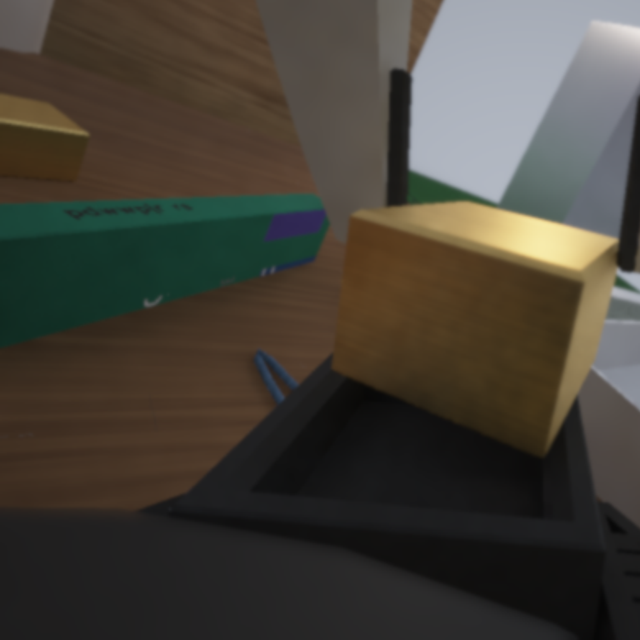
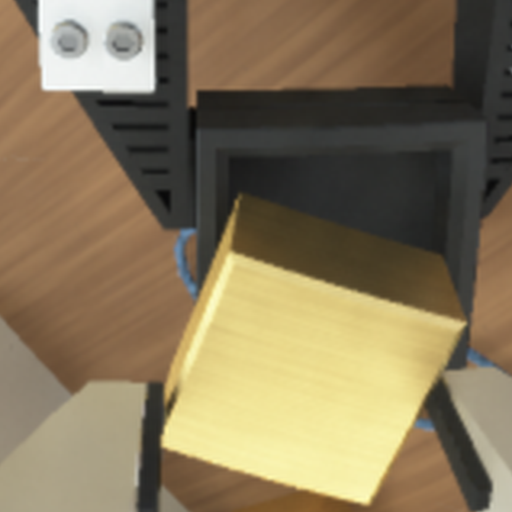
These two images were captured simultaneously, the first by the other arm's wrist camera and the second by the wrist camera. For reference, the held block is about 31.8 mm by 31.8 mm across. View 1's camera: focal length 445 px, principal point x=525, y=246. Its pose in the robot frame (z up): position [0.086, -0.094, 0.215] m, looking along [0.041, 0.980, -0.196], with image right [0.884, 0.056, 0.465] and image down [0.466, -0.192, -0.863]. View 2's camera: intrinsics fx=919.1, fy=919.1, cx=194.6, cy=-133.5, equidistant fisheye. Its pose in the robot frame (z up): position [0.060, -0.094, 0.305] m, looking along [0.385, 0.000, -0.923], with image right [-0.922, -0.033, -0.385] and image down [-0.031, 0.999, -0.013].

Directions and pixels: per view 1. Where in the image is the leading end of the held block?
x=480, y=369

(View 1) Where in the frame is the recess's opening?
x=435, y=406

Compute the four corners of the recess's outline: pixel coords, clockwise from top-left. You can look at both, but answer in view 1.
x=364, y=347, x=547, y=364, x=555, y=506, x=247, y=477

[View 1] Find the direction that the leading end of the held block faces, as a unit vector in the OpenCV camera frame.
[-0.19, 0.96, 0.20]

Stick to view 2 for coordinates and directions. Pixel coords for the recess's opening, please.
x=340, y=262

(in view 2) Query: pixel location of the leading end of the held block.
x=304, y=312

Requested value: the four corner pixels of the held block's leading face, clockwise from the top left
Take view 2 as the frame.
x=244, y=197, x=433, y=256, x=358, y=412, x=180, y=359

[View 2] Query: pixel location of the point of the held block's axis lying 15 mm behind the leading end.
x=304, y=360

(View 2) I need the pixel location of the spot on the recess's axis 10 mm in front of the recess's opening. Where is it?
x=351, y=290

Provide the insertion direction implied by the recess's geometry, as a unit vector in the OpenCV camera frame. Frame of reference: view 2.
[0.00, 0.00, 1.00]

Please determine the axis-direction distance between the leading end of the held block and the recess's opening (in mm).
3

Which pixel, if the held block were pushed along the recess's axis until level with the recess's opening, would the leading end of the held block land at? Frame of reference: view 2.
x=302, y=302

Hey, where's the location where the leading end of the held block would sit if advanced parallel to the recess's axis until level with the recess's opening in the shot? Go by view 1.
x=479, y=386

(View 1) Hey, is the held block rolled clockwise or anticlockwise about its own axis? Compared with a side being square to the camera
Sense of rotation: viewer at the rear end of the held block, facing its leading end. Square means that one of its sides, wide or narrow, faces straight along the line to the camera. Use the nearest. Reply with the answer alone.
clockwise

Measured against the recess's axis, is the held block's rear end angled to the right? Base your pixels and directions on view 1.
yes

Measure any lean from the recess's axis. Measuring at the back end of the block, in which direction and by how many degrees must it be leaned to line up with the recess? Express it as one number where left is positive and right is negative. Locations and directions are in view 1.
+6°

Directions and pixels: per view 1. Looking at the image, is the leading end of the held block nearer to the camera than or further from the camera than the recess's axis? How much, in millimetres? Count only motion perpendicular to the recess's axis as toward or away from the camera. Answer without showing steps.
6 mm further

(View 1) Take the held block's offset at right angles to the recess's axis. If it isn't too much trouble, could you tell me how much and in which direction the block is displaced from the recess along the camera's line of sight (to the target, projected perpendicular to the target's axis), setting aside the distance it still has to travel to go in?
6 mm away from the camera

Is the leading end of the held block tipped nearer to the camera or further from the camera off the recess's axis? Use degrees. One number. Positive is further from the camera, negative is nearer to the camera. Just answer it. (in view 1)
1

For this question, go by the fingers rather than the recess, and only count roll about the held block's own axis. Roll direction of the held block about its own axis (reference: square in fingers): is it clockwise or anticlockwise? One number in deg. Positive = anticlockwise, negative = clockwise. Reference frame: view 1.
-19

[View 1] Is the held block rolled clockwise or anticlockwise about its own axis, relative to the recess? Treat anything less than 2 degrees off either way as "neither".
clockwise

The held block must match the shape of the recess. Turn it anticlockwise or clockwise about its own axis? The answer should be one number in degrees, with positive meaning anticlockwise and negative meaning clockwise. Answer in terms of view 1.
19
